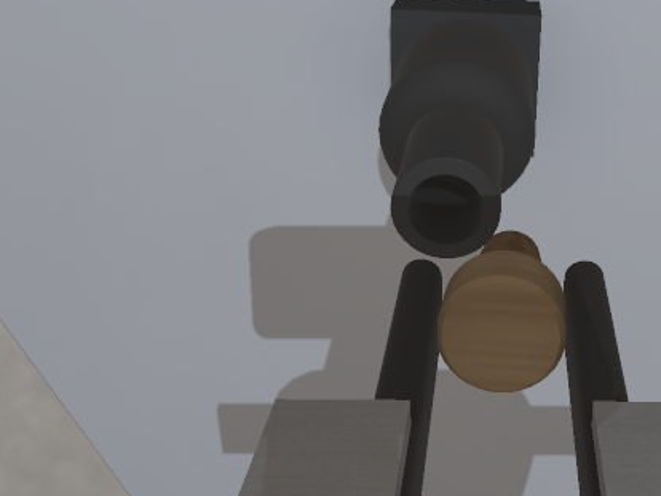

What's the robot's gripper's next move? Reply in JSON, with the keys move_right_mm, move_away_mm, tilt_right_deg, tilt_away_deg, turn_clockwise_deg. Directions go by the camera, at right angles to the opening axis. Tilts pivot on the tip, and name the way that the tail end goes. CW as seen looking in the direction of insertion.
{"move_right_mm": -13.5, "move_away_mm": -5.2, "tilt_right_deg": 3, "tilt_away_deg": 5, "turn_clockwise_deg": 0}
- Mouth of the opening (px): [445, 210]
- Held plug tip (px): [510, 257]
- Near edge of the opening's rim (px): [447, 174]
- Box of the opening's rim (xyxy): [407, 174, 483, 244]
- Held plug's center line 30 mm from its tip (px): [502, 325]
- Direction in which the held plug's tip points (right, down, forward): [0.04, -0.34, 0.94]
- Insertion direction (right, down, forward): [-0.01, -0.41, 0.91]
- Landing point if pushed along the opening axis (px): [510, 237]
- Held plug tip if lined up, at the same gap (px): [442, 229]
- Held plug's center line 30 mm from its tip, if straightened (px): [511, 338]
